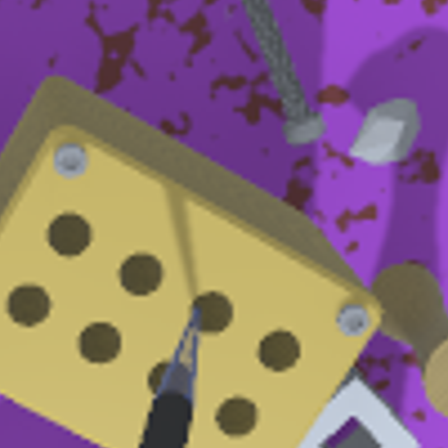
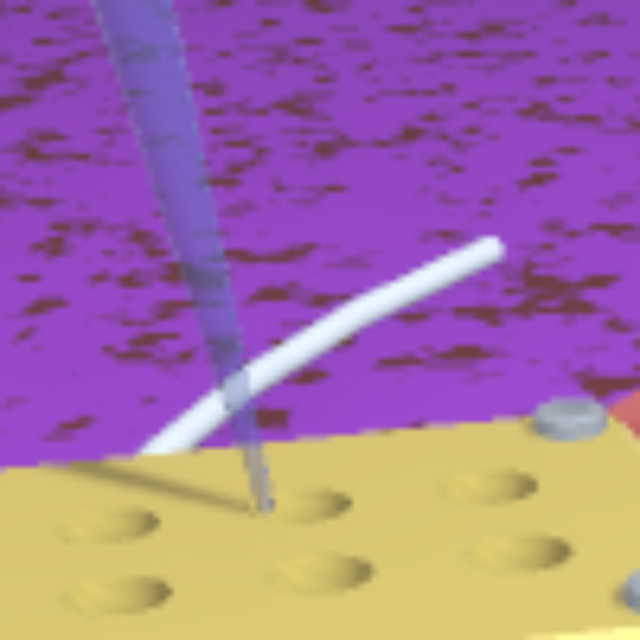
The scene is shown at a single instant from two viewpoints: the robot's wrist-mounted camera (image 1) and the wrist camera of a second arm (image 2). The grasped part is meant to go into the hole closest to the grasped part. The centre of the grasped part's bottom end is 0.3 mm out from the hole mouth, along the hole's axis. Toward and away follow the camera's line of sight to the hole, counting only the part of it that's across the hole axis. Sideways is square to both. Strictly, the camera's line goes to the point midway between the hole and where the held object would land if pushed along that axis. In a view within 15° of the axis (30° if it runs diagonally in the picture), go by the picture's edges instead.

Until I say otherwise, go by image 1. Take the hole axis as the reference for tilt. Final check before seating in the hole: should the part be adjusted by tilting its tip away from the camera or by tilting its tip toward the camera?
It should be adjusted by tilting its tip 5° toward the camera.

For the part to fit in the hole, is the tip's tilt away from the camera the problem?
Yes

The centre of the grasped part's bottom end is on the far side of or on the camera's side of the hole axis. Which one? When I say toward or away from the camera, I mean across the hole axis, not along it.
camera's side

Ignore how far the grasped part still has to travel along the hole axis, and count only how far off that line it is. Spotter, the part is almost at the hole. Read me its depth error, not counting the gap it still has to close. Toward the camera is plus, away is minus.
+1.6 mm

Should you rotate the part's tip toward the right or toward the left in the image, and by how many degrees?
Toward the left, 10°

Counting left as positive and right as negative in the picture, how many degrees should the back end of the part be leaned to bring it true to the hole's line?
-10°
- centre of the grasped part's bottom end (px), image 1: (197, 310)
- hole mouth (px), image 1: (211, 313)
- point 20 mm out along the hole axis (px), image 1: (226, 347)
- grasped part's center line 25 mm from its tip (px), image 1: (186, 353)
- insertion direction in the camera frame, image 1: [-0.02, -0.32, 0.95]
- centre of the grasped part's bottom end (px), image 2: (267, 510)
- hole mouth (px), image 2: (299, 506)
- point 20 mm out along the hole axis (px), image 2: (281, 263)
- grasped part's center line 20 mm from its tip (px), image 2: (206, 281)
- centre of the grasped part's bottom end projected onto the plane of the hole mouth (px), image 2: (267, 513)
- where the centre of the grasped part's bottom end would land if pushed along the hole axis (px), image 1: (197, 310)
